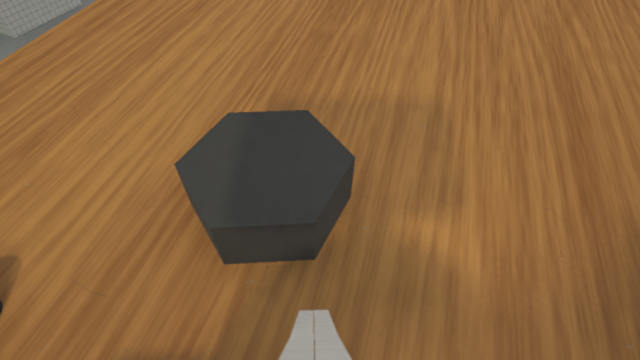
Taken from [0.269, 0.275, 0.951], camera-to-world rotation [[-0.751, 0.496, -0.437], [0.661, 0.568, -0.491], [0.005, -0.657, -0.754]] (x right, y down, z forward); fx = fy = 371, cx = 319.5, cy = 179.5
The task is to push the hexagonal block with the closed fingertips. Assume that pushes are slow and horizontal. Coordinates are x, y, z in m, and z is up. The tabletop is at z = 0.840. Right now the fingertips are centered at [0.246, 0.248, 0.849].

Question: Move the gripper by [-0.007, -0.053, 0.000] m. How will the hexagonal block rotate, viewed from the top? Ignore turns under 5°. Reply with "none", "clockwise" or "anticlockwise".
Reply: clockwise
